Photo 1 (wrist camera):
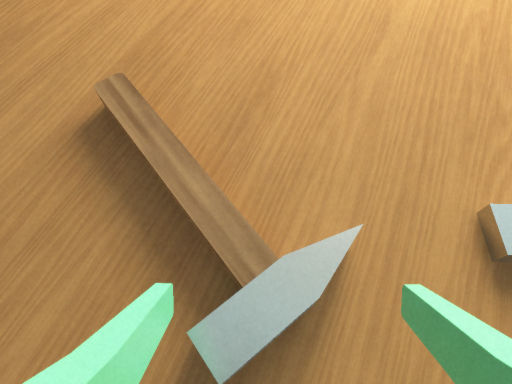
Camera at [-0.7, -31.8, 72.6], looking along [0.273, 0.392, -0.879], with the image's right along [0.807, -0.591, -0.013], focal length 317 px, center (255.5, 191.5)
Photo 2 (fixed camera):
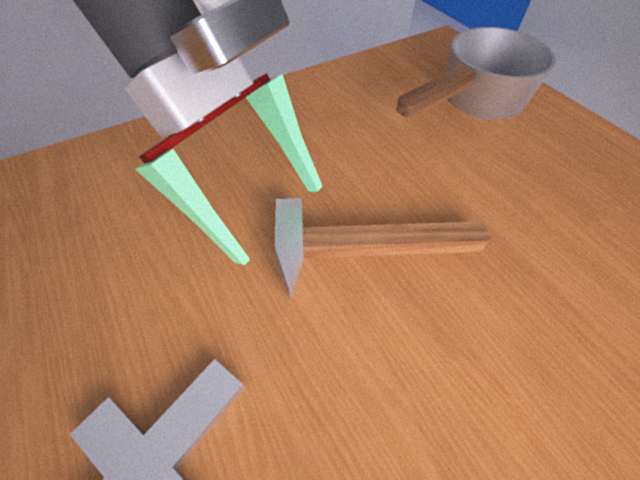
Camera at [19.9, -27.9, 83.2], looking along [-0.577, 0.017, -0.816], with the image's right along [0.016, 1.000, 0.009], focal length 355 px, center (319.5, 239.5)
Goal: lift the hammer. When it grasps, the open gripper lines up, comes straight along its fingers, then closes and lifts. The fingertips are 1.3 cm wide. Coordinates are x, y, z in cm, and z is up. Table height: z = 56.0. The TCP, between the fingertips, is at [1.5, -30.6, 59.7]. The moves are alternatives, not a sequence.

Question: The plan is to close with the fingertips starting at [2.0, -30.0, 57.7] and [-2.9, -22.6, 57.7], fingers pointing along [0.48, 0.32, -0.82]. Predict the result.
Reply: A finger hits the hammer on the way in.

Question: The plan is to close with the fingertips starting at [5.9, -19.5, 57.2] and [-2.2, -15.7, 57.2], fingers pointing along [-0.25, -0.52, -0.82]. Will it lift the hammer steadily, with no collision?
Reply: No.

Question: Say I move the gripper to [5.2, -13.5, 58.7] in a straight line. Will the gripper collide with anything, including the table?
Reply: No

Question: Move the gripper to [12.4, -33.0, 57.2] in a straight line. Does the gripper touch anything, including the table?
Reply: Yes.

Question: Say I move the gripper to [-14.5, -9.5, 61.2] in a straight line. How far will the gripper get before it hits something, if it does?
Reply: About 24.4 cm

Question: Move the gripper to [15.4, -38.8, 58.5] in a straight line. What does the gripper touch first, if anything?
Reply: Nothing
